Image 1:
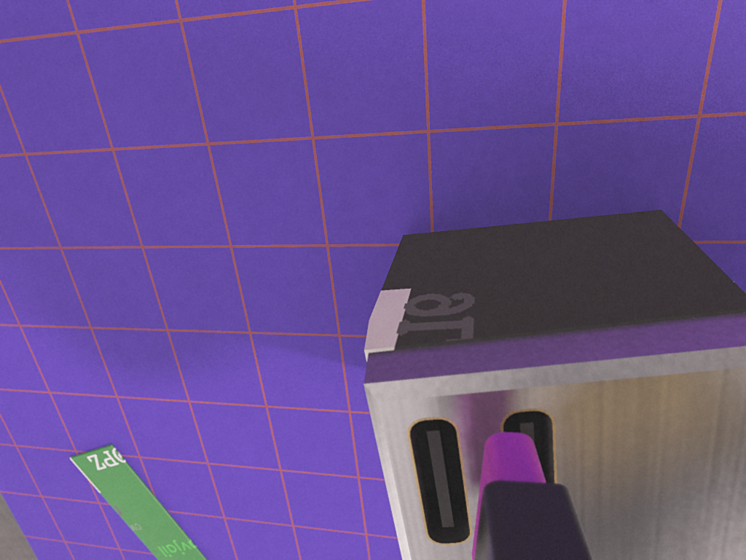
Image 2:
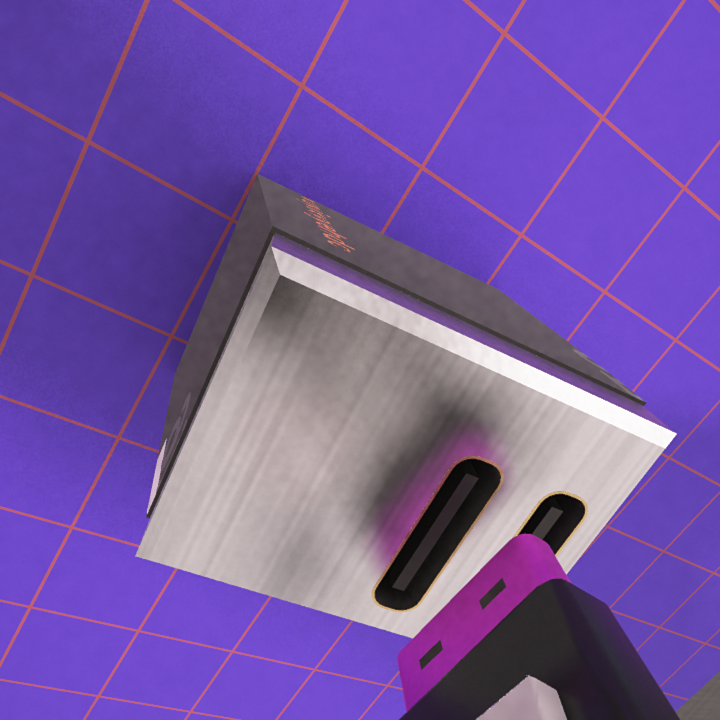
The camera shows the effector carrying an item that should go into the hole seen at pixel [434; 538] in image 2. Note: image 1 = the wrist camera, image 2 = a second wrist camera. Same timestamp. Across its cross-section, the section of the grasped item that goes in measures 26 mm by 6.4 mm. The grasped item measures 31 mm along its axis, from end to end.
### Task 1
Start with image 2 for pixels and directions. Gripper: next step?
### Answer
Roll the item 10° anticlockwise, as seen from its tail end. Shift the item 1.7 mm to the left and 6.1 mm nearer to the camera. Then slide it straight in.
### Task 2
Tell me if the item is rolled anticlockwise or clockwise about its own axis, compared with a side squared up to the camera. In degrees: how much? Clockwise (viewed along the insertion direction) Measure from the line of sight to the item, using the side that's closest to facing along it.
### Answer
35° anticlockwise
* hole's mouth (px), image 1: [530, 479]
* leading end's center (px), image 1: [500, 502]
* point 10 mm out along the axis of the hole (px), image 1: [546, 536]
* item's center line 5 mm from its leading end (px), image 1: [506, 534]
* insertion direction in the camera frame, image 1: [0.07, -0.42, 0.90]
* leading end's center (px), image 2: [470, 606]
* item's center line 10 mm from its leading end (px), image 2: [495, 677]
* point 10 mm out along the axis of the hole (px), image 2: [453, 596]
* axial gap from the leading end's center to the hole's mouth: 6.8 mm
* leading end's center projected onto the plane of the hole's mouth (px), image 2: [457, 567]
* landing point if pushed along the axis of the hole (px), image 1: [493, 466]
